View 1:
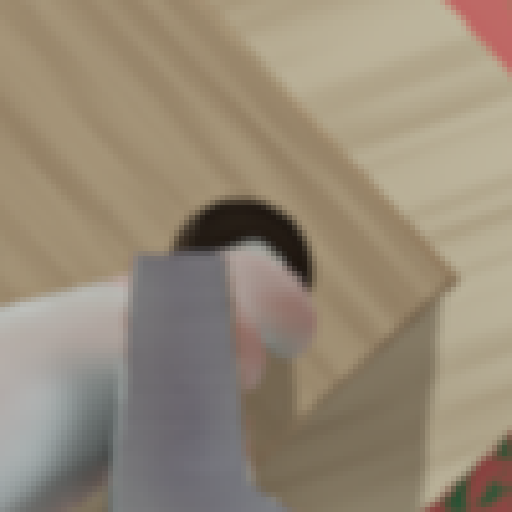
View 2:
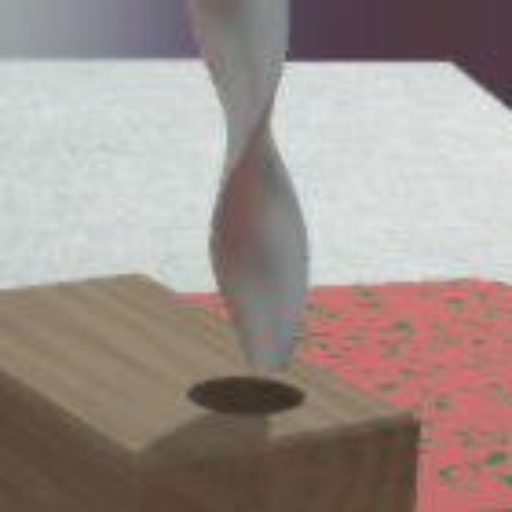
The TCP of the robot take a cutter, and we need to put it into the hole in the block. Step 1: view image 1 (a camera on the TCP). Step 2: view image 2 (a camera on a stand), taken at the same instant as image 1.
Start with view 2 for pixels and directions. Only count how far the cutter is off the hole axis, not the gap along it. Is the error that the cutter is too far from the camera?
No
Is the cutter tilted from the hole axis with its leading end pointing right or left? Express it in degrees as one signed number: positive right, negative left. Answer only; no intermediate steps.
7.1
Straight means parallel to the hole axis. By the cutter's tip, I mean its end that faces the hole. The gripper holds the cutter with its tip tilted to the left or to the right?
The tip is tilted to the right.
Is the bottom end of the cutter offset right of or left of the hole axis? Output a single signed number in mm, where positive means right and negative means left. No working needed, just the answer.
2.7
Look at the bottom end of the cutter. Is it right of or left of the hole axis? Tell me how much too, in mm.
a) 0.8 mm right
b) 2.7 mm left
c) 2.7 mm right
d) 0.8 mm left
c
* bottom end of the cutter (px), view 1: (270, 301)
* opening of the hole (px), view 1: (240, 271)
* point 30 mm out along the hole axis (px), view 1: (226, 289)
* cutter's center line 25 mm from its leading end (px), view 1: (227, 320)
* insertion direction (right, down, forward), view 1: [0.01, -0.14, 0.99]
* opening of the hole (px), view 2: (246, 395)
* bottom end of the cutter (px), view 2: (268, 359)
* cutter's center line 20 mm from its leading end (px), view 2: (255, 209)
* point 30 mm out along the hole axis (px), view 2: (255, 174)
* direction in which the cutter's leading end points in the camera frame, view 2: [0.07, 0.98, 0.20]
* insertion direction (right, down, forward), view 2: [-0.06, 0.98, 0.21]
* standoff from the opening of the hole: 6.2 mm
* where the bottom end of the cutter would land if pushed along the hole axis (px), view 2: (266, 404)
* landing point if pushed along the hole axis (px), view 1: (272, 297)
